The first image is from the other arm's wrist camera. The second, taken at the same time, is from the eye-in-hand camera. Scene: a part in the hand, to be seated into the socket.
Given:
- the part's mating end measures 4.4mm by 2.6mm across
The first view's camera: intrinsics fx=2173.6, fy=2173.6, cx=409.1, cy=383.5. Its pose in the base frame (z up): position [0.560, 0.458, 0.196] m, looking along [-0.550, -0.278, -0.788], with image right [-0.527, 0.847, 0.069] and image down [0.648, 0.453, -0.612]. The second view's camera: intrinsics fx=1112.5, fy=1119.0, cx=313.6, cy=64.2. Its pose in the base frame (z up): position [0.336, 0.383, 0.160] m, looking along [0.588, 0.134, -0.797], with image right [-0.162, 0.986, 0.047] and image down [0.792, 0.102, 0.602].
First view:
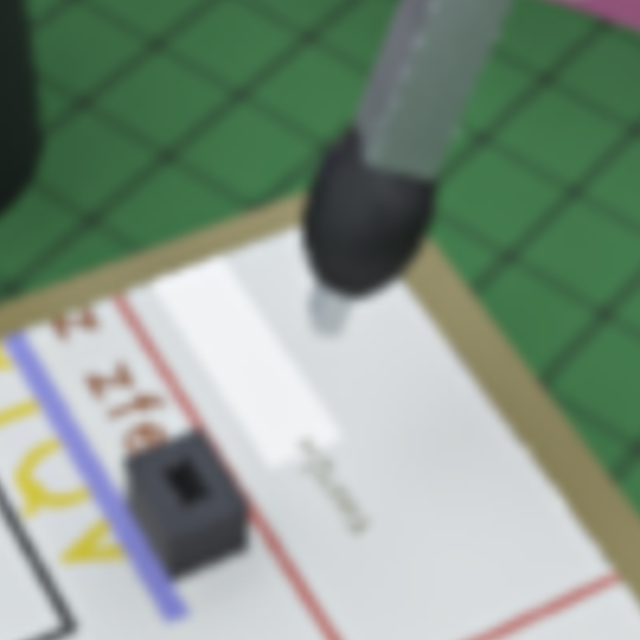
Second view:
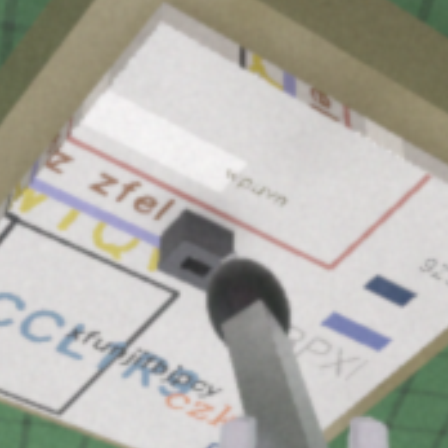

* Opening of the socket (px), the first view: [186, 481]
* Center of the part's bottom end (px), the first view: [321, 324]
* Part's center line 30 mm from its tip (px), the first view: [439, 38]
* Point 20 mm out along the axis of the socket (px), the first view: [183, 340]
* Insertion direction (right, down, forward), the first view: [-0.07, 0.61, 0.79]
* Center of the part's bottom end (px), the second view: [235, 264]
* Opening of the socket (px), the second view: [195, 267]
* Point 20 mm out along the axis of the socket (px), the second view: [190, 370]
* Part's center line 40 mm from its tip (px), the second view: [285, 429]
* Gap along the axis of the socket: 11.6 mm
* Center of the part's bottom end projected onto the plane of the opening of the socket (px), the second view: [236, 207]
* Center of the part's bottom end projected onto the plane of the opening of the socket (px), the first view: [316, 404]
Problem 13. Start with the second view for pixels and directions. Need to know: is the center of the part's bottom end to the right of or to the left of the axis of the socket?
Right
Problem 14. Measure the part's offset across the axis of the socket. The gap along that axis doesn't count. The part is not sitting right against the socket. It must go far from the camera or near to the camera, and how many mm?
Far from the camera, by 13.4 mm.
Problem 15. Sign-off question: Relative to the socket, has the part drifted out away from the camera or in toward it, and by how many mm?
In toward the camera, 13.4 mm
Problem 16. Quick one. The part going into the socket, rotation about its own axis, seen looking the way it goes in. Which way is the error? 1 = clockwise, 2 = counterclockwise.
1
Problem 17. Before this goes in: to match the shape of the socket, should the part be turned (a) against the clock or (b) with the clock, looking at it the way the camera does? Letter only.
a
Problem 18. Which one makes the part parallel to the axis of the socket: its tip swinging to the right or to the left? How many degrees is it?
Right, 7.9°
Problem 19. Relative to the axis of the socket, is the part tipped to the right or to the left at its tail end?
Right
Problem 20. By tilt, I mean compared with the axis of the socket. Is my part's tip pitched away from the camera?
Yes.
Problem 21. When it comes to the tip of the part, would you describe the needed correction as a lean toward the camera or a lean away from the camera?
Toward
